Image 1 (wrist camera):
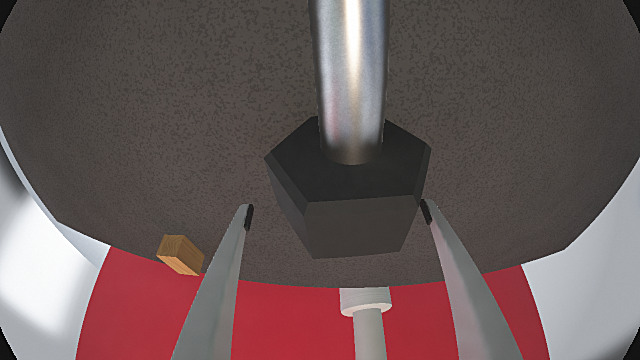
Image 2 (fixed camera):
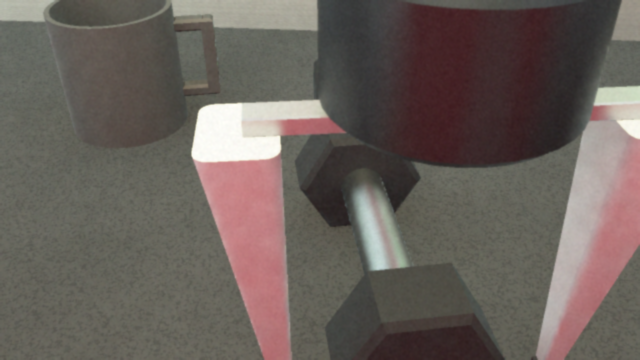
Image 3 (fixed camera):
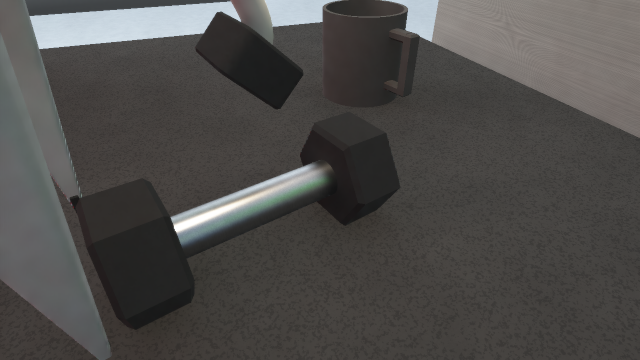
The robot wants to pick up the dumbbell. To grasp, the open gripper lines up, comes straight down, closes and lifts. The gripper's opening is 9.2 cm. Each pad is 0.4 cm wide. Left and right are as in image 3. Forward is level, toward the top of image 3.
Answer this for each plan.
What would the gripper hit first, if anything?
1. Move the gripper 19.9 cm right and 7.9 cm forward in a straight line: The dumbbell
